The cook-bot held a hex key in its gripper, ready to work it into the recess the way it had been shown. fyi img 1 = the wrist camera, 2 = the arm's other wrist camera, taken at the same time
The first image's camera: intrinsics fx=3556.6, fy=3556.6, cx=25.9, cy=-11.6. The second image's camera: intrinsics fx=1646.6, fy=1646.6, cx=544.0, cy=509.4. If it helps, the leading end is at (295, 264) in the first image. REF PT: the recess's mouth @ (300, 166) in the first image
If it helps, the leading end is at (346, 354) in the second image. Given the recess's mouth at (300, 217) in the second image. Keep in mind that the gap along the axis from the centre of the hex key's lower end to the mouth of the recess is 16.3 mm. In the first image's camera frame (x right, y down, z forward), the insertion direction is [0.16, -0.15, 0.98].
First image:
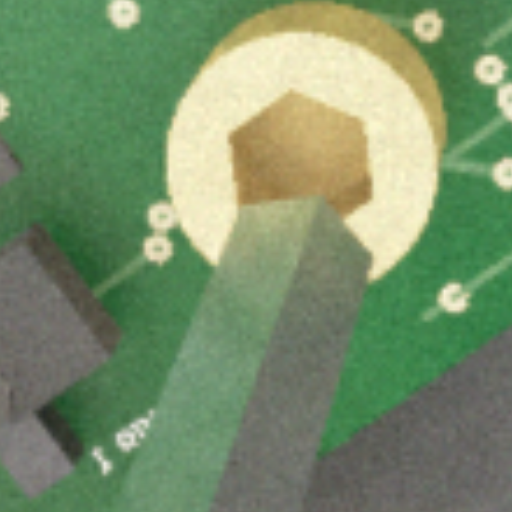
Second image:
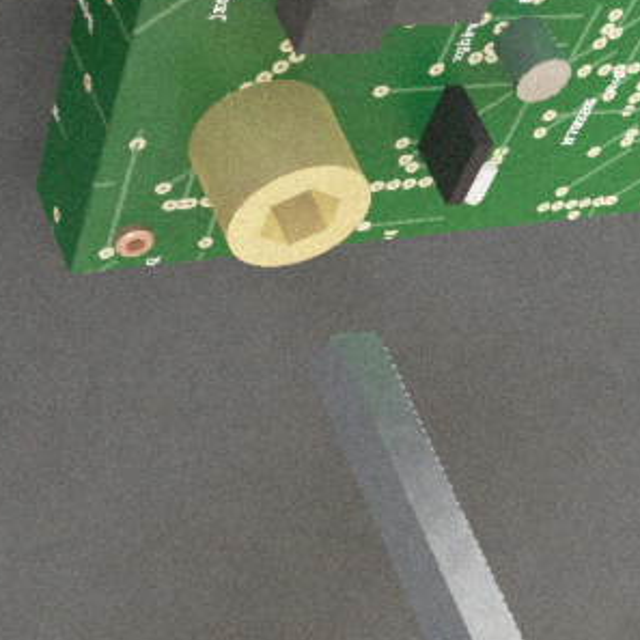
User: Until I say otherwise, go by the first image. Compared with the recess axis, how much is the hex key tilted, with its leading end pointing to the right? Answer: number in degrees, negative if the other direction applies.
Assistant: 2
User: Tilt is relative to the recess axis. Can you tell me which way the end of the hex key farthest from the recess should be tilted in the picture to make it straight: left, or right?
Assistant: Right
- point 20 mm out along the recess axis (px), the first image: (267, 248)
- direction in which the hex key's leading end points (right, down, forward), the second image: [-0.40, -0.79, 0.46]
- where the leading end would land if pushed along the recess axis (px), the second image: (282, 218)
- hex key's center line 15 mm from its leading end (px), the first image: (255, 374)
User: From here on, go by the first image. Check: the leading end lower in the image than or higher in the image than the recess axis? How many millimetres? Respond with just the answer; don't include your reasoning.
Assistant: lower, 1.6 mm
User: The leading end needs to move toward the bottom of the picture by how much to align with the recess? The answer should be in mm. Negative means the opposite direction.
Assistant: -1.6
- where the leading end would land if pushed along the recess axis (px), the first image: (319, 196)
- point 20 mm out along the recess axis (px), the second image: (379, 385)
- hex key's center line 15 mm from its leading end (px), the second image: (403, 481)
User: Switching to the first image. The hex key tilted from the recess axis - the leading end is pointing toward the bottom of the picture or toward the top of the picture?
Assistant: up
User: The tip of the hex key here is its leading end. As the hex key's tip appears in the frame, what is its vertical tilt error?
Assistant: Tip tilted up
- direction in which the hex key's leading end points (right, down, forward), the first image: [0.19, -0.27, 0.94]
